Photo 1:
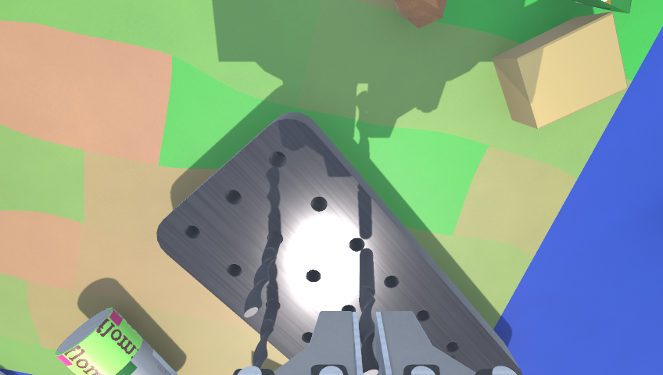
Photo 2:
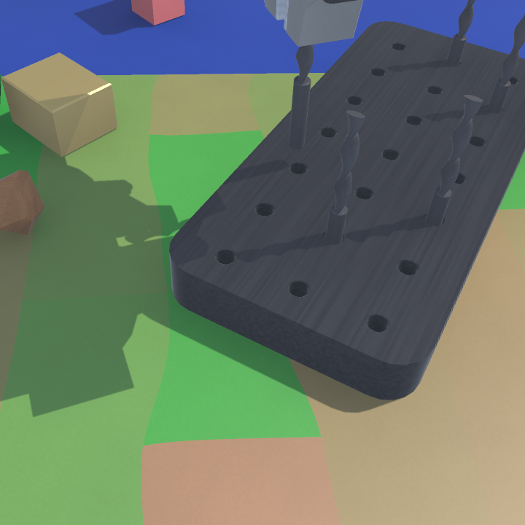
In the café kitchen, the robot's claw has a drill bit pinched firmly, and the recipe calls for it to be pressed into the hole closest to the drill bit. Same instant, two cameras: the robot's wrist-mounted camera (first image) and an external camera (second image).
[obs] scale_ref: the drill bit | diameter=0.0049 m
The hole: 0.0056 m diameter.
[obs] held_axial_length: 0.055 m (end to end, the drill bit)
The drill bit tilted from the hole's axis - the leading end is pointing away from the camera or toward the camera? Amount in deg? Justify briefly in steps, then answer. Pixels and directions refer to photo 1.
If it were straight, the drill bit would be seen about 32° from end-on
It's seen about 28° from end-on
Its tail end leans 32 - 28 = 4° toward the camera, so its leading end points away from the camera
So: away, 4 degrees
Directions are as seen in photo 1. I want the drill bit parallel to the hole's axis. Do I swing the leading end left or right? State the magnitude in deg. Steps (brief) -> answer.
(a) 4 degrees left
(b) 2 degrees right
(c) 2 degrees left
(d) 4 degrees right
Leading end at (366, 253)
50 mm back along its center line: (368, 356)
If it were straight, that would be at (384, 365)
The difference has a component of 15.1 px left
At about 4.23 px/mm, that's 15.1 / 4.23 = 3.6 mm
Its tail end leans asin(3.6 / 50) = 4° that way, so its leading end points right
So: a
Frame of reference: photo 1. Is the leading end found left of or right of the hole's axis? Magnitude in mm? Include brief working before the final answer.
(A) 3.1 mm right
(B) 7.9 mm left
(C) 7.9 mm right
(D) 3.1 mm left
Leading end at (366, 253), hole at (356, 244)
Gap along the axis ≈ 6.6 mm
Pushed straight in, it lands at (364, 244)
Its miss has a component of 8.0 px right
Scale that way ≈ 2.56 px/mm
Offset = 8.0 / 2.56 = 3.1 mm
So: A
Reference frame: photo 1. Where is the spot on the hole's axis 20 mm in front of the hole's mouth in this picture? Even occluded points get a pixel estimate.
(360, 274)
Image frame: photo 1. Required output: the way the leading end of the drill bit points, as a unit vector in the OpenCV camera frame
[0.08, -0.30, 0.95]
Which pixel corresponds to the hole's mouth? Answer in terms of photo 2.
(298, 167)
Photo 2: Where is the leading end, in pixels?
(296, 145)
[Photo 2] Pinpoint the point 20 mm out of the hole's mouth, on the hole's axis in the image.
(304, 114)
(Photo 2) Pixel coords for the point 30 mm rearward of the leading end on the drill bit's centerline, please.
(304, 64)
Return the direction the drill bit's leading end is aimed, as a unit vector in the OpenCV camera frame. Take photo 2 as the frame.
[-0.03, 0.61, 0.79]
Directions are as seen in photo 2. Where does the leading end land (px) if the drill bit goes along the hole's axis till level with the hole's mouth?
(294, 161)
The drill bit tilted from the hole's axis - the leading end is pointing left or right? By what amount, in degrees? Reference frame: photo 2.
0 degrees
